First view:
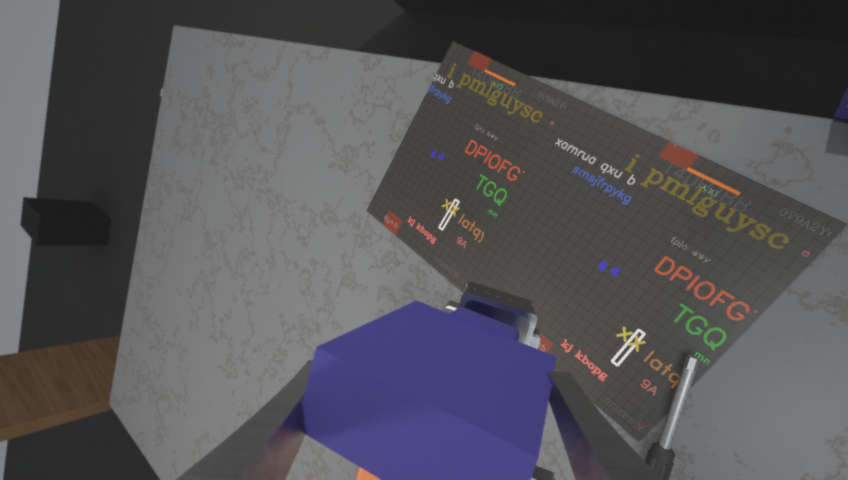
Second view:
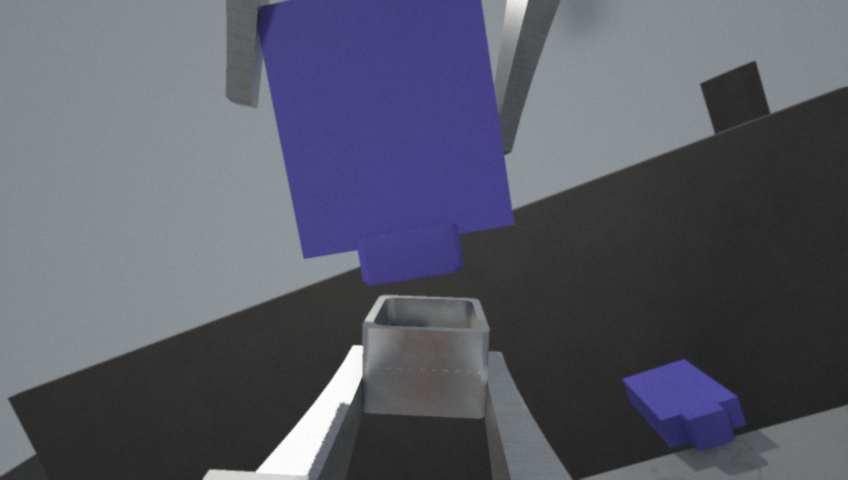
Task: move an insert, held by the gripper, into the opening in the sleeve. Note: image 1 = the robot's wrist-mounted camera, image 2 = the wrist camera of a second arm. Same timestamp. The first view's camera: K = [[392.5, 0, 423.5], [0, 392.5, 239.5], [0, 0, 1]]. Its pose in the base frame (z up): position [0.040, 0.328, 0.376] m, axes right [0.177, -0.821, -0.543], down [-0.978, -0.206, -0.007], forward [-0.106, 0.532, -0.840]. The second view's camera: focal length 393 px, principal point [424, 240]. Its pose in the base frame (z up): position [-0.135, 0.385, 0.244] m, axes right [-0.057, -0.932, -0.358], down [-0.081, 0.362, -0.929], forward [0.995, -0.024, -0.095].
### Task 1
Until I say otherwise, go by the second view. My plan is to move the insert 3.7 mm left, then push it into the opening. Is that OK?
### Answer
No. That move goes the wrong way. Swing the insert's rear end 11.1° right, pivoting on its leading end. Move the insert 3.7 mm right. Then slide it straight in.
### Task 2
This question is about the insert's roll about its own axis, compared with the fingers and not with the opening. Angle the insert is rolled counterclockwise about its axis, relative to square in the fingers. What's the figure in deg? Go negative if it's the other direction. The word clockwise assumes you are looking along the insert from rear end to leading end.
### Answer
-15.4
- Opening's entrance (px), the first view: [489, 338]
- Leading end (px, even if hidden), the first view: [479, 347]
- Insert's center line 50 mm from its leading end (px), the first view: [439, 395]
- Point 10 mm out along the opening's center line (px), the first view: [488, 347]
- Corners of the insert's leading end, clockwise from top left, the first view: [459, 306], [519, 330], [500, 389], [441, 363]
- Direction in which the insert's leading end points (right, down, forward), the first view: [0.37, -0.04, 0.93]
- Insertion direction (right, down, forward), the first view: [0.20, -0.11, 0.98]
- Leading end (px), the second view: [416, 270]
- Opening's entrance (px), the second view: [427, 311]
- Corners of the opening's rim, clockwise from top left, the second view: [386, 297], [472, 300], [480, 329], [371, 325]
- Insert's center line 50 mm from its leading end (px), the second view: [387, 102]
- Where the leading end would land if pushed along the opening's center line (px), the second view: [415, 311]
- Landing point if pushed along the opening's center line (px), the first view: [480, 336]
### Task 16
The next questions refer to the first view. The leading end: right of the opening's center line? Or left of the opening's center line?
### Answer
Left
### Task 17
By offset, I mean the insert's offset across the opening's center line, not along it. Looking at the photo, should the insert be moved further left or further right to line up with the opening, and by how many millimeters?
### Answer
Further right, 3.7 mm
